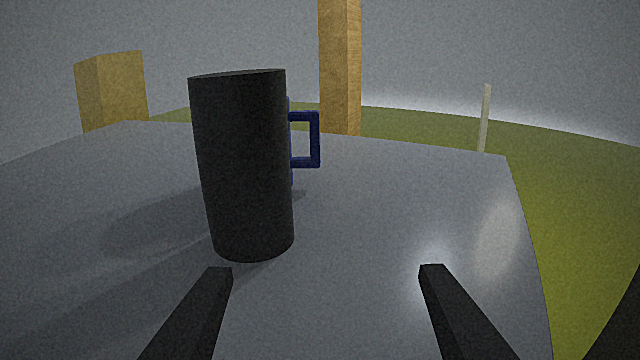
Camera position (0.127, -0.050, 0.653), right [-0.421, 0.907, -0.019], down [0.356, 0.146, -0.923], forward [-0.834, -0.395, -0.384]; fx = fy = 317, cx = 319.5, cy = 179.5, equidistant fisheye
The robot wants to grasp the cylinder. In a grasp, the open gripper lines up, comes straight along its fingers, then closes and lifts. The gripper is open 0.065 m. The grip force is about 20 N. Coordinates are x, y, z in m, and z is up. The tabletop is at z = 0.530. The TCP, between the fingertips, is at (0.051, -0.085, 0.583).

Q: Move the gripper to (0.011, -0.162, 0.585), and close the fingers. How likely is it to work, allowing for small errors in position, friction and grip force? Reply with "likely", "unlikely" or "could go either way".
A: unlikely
